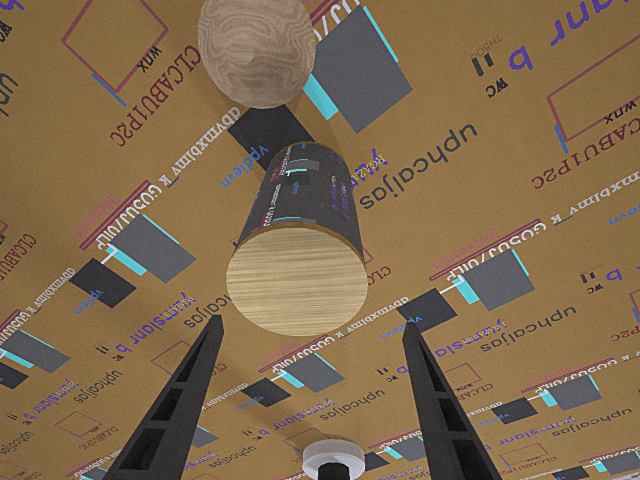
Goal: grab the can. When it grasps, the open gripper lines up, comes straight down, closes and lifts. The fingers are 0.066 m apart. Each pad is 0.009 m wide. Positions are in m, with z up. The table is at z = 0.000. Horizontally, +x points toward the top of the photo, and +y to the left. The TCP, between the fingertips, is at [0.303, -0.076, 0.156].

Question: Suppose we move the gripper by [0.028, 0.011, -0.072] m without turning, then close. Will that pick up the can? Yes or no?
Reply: No

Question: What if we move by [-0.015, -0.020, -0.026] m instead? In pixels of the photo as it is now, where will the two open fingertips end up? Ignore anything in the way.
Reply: [286, 303] and [431, 309]

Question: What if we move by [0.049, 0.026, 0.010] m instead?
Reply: [80, 218] and [335, 228]

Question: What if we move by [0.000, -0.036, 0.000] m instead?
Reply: [321, 324] and [502, 331]

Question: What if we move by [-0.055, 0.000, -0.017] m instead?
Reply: [249, 375] and [382, 380]

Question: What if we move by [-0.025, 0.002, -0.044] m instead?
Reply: [248, 293] and [376, 298]

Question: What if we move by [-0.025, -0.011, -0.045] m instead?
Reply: [273, 293] and [400, 298]

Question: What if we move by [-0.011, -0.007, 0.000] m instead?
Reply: [245, 343] and [418, 350]

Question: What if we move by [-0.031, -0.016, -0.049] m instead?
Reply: [285, 295] and [408, 300]
